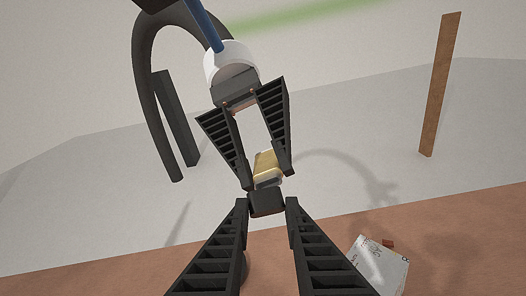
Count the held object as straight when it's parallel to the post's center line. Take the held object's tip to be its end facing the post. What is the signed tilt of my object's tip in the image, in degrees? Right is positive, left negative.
-12°

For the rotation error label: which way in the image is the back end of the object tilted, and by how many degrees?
Right, 12°

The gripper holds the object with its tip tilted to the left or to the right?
The tip is tilted to the left.

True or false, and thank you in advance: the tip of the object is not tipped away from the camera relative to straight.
True

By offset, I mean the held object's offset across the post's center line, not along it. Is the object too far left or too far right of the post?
left

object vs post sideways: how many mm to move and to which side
4.2 mm, right

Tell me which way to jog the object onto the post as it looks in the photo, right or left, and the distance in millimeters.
Right, 4.2 millimeters

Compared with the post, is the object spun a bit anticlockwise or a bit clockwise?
clockwise

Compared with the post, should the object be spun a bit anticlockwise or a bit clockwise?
anticlockwise

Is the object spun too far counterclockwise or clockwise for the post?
Clockwise

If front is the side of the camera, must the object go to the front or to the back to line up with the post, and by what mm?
To the front, 1.5 mm.
